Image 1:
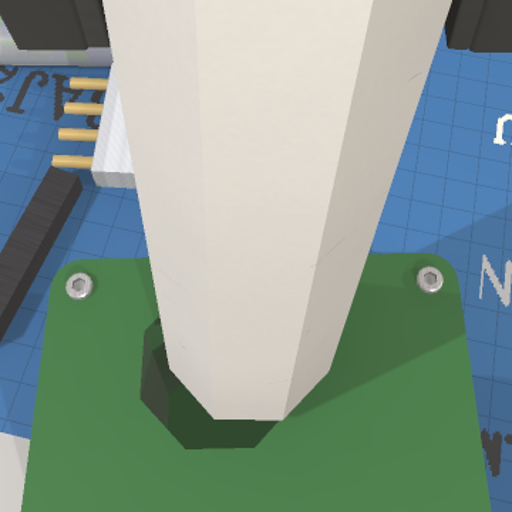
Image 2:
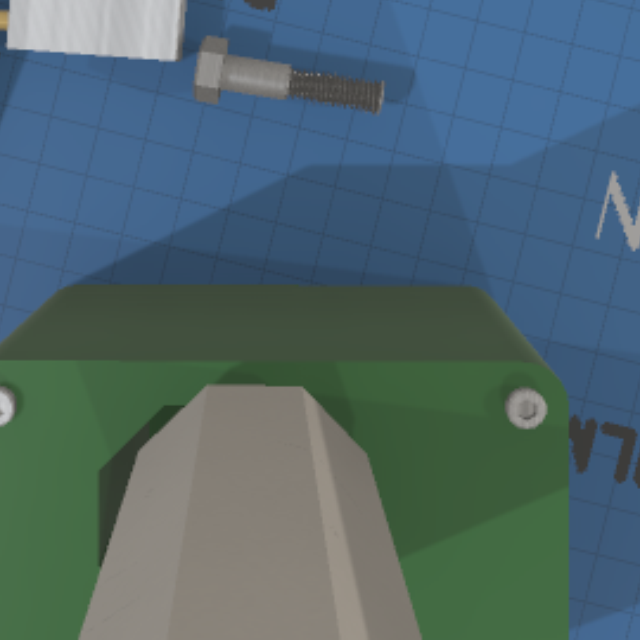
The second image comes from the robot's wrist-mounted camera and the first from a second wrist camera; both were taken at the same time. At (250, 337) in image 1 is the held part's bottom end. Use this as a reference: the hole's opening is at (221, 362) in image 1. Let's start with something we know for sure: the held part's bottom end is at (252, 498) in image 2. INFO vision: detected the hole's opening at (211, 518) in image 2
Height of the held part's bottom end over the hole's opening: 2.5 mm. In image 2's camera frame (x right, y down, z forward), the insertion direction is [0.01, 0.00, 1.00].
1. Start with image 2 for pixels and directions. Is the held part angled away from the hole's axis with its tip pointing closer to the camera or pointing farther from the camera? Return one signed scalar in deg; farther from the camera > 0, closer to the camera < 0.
1
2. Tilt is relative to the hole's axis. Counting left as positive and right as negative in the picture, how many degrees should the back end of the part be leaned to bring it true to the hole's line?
2°
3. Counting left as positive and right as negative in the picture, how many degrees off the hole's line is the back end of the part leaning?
-2°
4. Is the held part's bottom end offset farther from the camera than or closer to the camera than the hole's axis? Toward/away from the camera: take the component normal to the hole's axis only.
closer
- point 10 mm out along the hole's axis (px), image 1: (218, 346)
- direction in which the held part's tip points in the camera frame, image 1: [-0.05, 0.59, 0.80]
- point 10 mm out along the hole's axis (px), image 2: (204, 552)
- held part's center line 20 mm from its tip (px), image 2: (251, 565)
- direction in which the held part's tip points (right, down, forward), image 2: [-0.03, 0.01, 1.00]
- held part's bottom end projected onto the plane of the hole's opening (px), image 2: (252, 490)
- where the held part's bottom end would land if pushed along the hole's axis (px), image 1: (250, 341)
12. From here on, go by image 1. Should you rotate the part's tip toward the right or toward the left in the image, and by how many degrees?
Toward the right, 2°
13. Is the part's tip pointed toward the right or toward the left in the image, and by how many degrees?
Toward the left, 2°
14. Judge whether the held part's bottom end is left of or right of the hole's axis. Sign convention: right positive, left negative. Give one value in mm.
5.5
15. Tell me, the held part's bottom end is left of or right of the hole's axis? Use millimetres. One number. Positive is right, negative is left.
5.5
